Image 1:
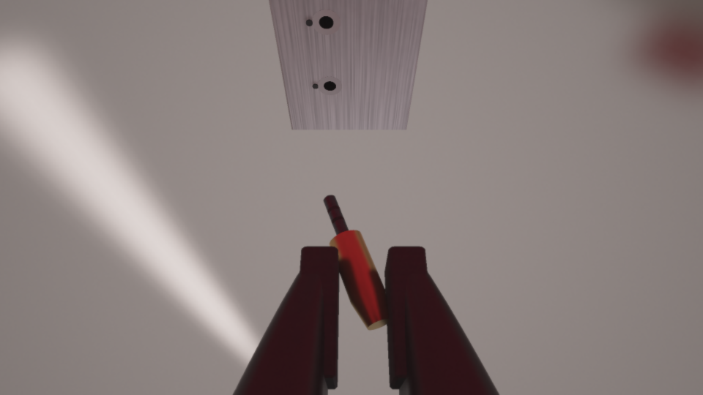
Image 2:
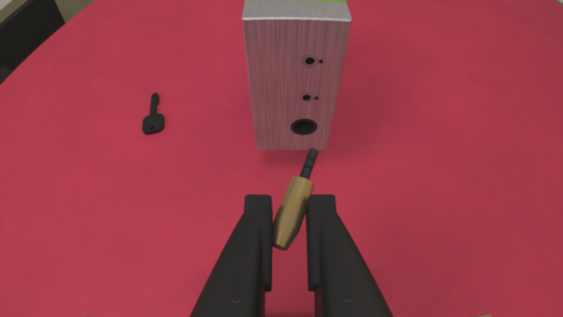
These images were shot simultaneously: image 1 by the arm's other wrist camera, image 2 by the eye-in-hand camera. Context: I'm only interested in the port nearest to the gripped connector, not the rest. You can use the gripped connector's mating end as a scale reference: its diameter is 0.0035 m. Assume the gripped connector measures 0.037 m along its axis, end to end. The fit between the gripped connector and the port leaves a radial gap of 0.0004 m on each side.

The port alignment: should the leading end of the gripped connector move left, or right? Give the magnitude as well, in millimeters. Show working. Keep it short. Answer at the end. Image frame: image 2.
Leading end at (314, 150), port at (309, 60)
Gap along the axis ≈ 46.7 mm
Pushed straight in, it lands at (307, 64)
Its miss has a component of 3.0 px left
Scale that way ≈ 2.21 px/mm
Offset = 3.0 / 2.21 = 1.4 mm
Final answer: right, 1.4 mm
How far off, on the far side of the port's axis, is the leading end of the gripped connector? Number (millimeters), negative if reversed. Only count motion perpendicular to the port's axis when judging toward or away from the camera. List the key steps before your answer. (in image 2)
Image 2: leading end at (314, 150), port at (309, 60)
Image 1: leading end at (328, 197), port at (329, 86)
Let g be the gap along the axis, d the offset away from image 2's camera, and s the offset to the right in image 2
s ≈ -1.4 mm
In image 2 it looks 31.6 mm out along the axis: 0.64 g + 0.77 d + 0.01 s = 31.6
In image 1 it looks 29.8 mm out along the axis: 0.68 g - 0.72 d + 0.15 s = 29.8
Solving: g = 46.6 mm, d = 2.3 mm
Final answer: 2.3
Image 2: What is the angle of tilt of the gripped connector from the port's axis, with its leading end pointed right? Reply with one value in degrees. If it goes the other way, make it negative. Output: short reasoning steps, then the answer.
Leading end at (314, 150)
30 mm back along its center line: (286, 226)
If it were straight, that would be at (318, 230)
The difference has a component of 32.1 px left
At about 3.17 px/mm, that's 32.1 / 3.17 = 10.1 mm
Its rear end leans asin(10.1 / 30) = 20° that way, so its leading end points right
Final answer: 20
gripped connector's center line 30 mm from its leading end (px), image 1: (367, 295)
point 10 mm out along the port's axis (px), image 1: (329, 107)
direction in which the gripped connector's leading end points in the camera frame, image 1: [-0.34, -0.78, 0.53]
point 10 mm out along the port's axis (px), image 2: (311, 75)
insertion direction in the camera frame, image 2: [0.00, -0.85, 0.53]
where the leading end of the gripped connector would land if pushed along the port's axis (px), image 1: (332, 80)
